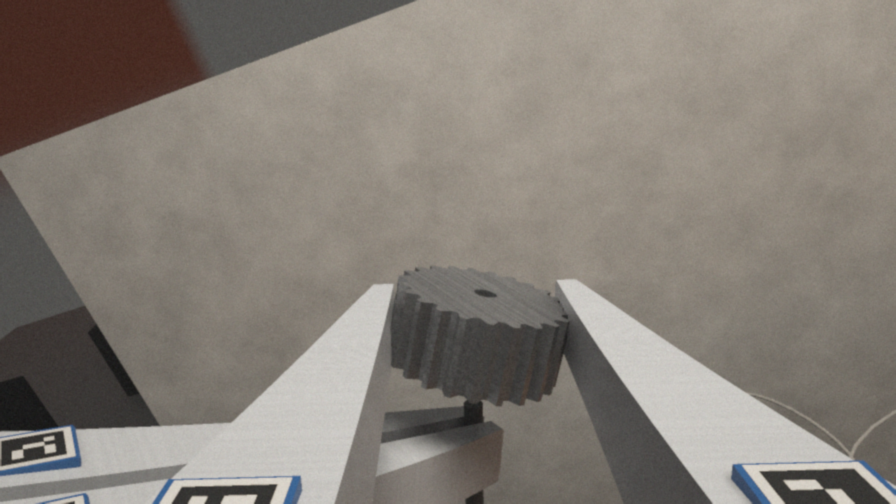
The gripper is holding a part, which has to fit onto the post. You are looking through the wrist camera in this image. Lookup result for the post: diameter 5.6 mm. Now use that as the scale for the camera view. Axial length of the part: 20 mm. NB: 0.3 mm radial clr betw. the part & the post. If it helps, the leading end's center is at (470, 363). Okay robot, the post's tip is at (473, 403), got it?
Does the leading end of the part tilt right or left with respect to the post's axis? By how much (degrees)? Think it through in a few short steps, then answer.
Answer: Leading end at (470, 363)
20 mm back along its center line: (485, 295)
If it were straight, that would be at (469, 294)
The difference has a component of 15.6 px right
At about 3.75 px/mm, that's 15.6 / 3.75 = 4.2 mm
Its rear end leans asin(4.2 / 20) = 12° that way, so its leading end points left
So: left, 12°
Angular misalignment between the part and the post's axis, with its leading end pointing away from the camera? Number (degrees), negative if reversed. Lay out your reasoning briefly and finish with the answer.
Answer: Leading end at (470, 363)
20 mm back along its center line: (485, 295)
If it were straight, that would be at (469, 294)
The difference has a component of 0.6 px farther from the camera
At about 1.21 px/mm, that's 0.6 / 1.21 = 0.5 mm
Its rear end leans asin(0.5 / 20) = 1° that way, so its leading end points closer to the camera
So: -1
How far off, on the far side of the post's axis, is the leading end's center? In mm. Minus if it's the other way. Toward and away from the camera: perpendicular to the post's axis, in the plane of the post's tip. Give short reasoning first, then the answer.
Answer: Leading end at (470, 363), post at (473, 403)
Gap along the axis ≈ 15.4 mm
Pushed straight on, it lands at (471, 414)
Its miss has a component of 10.6 px closer to the camera
Scale that way ≈ 1.72 px/mm
Offset = 10.6 / 1.72 = 6.2 mm
So: -6.2
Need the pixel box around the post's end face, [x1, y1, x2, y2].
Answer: [463, 398, 482, 408]
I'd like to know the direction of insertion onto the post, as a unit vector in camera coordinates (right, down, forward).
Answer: [0.02, 0.97, 0.26]
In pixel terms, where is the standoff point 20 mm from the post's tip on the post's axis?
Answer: (472, 339)
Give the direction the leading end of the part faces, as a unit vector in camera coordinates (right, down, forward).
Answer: [-0.19, 0.95, 0.24]
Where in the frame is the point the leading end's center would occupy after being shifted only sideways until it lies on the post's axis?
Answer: (472, 354)
